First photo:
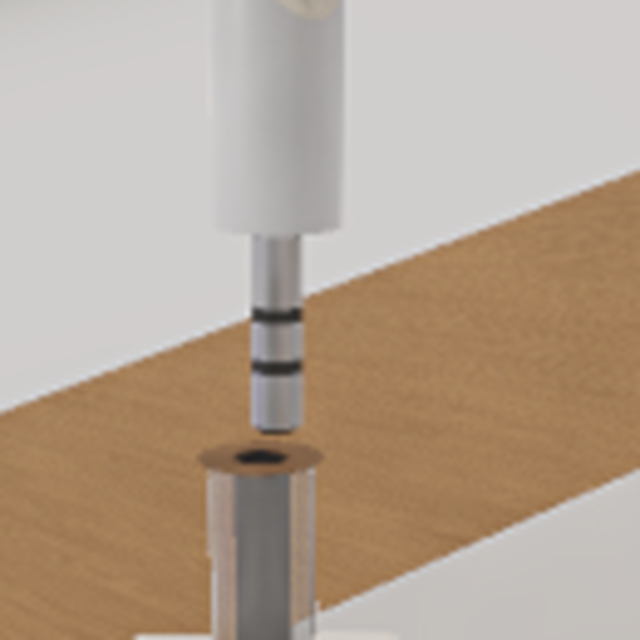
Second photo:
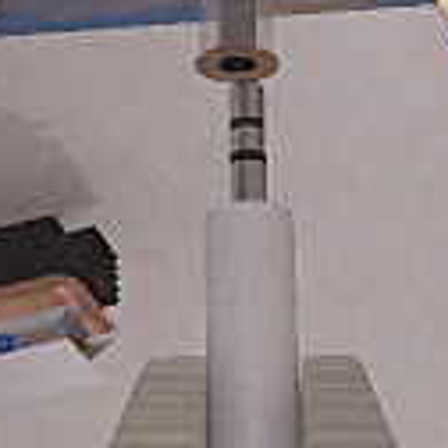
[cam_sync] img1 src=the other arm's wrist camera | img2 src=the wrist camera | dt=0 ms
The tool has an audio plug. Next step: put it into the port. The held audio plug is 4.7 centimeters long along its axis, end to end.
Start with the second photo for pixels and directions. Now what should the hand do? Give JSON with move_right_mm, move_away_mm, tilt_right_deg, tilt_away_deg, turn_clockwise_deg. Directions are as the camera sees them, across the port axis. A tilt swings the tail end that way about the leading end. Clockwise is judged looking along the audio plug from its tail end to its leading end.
{"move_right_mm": -0.9, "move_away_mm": -1.5, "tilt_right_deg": -1, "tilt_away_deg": -1, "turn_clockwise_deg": 0}
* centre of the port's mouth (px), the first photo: (261, 458)
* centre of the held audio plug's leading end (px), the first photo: (276, 430)
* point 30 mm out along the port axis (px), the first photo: (252, 4)
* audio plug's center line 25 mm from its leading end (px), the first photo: (277, 57)
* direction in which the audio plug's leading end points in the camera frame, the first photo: [0.00, 0.97, 0.25]
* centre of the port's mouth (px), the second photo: (237, 64)
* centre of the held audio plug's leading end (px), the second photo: (246, 84)
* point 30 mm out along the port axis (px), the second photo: (237, 356)
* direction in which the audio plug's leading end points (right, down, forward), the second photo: [-0.03, -0.94, 0.33]
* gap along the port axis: 1.5 mm
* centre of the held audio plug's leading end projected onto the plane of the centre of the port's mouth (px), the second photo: (246, 71)
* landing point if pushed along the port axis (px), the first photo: (277, 452)
